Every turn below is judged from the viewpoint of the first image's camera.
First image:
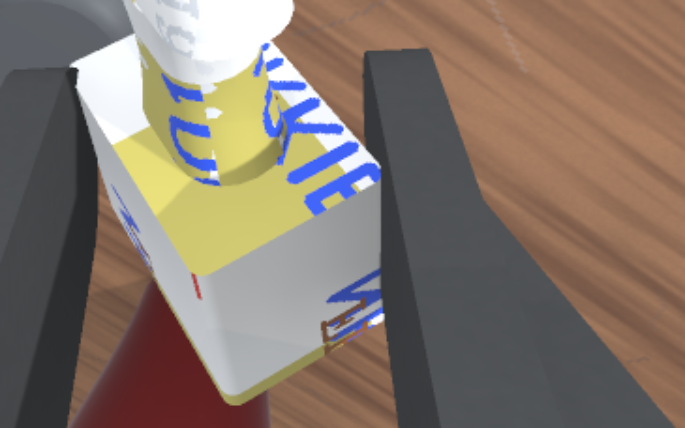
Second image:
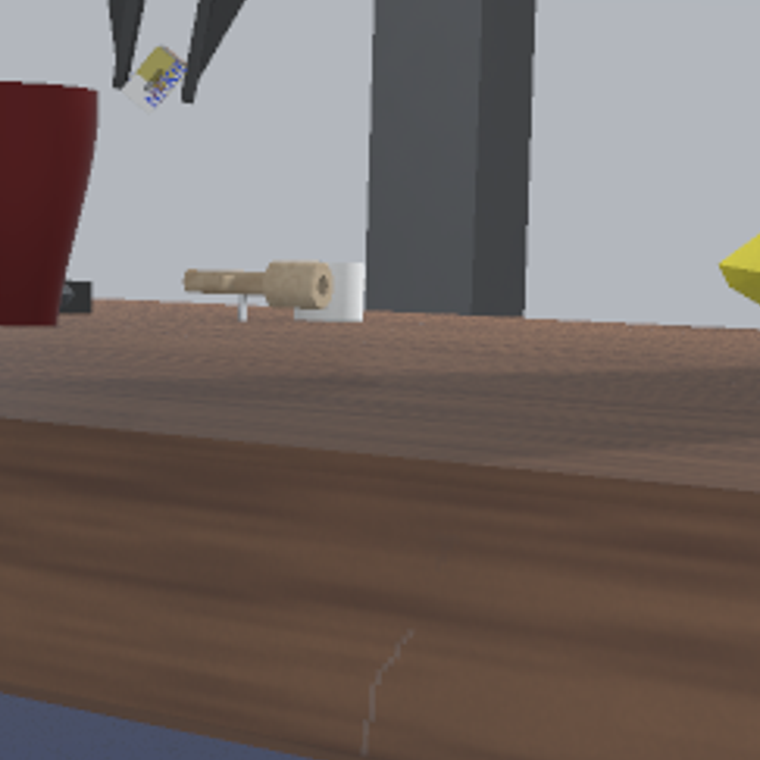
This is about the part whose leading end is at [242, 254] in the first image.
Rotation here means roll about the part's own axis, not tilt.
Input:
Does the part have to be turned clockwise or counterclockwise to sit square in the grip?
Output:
Clockwise
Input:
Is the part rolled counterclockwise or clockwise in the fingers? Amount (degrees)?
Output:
Counterclockwise, 29°
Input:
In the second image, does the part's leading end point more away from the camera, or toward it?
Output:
Toward
